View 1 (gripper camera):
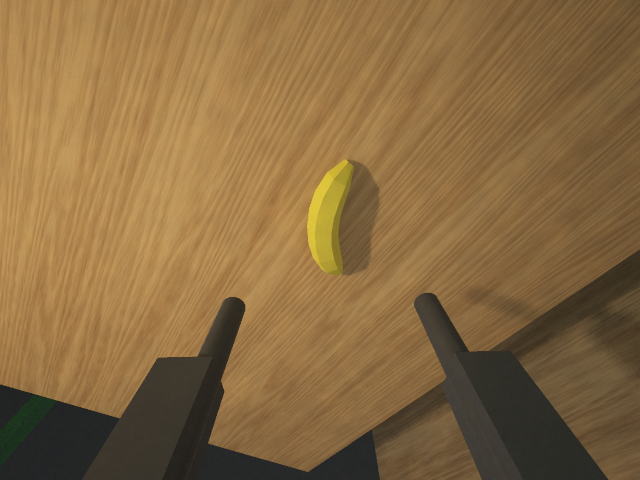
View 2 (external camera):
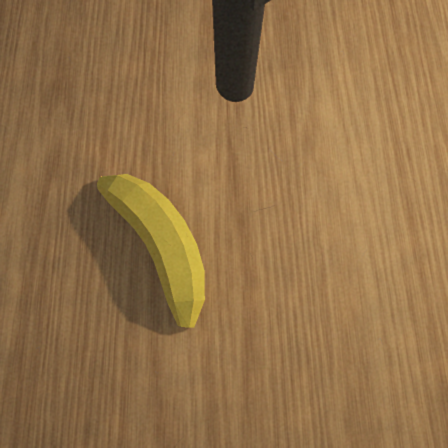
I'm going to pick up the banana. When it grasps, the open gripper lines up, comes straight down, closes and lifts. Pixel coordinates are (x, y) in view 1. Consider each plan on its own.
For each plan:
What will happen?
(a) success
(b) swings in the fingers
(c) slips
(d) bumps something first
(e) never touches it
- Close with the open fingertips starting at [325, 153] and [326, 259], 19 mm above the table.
d
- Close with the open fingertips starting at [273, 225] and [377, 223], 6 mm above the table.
a
